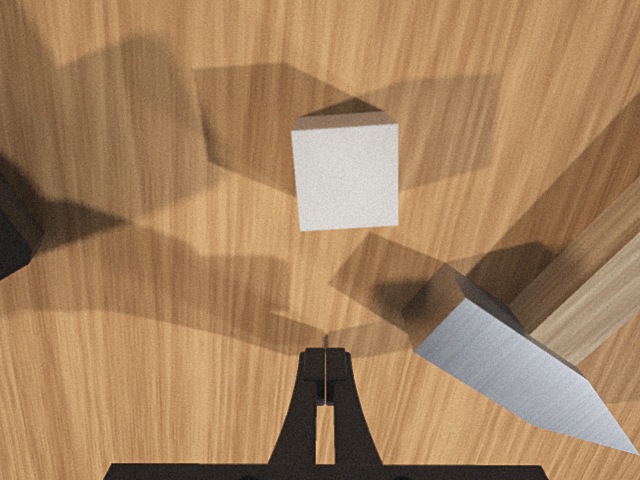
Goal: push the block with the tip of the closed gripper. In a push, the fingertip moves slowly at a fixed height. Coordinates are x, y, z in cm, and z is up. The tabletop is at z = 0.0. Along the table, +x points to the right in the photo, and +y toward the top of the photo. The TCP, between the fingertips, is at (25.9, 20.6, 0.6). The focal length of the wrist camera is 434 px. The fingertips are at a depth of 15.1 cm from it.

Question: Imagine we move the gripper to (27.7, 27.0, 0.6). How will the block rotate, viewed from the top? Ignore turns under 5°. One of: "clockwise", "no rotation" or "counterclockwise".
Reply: counterclockwise

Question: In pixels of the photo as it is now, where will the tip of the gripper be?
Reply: (386, 183)

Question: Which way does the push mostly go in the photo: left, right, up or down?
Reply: up
